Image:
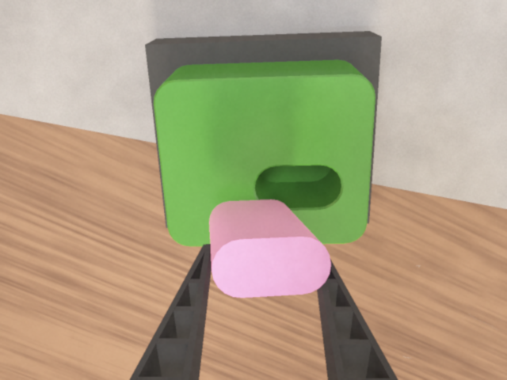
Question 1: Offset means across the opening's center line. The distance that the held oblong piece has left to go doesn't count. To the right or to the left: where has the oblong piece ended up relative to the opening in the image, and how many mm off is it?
To the left, 21.1 mm
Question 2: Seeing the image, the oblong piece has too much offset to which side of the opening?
The left
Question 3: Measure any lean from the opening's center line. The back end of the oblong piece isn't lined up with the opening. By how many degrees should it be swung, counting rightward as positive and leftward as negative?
-7.6°
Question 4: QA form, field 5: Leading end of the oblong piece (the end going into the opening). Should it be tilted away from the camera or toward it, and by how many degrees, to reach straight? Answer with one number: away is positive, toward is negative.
-14.2°
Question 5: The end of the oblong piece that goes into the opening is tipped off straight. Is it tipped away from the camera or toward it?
away
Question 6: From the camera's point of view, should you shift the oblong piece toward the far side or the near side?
The near side
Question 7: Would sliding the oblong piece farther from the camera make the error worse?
Yes
